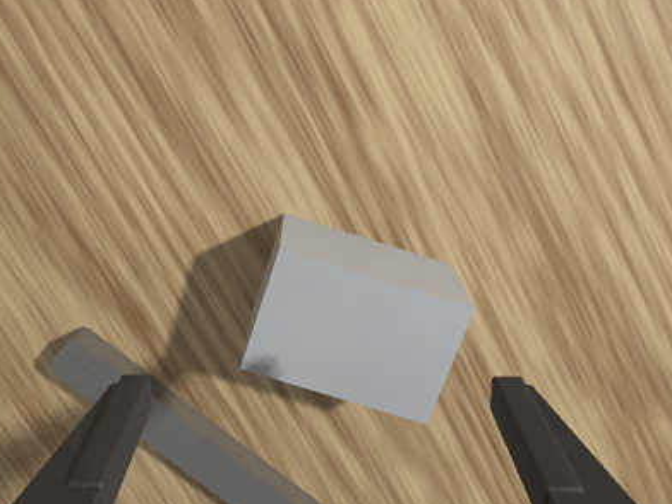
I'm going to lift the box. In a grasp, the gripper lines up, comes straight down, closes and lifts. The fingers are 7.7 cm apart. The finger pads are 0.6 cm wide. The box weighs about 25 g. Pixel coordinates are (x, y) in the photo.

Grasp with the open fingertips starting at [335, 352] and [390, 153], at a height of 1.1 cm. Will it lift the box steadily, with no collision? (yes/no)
no
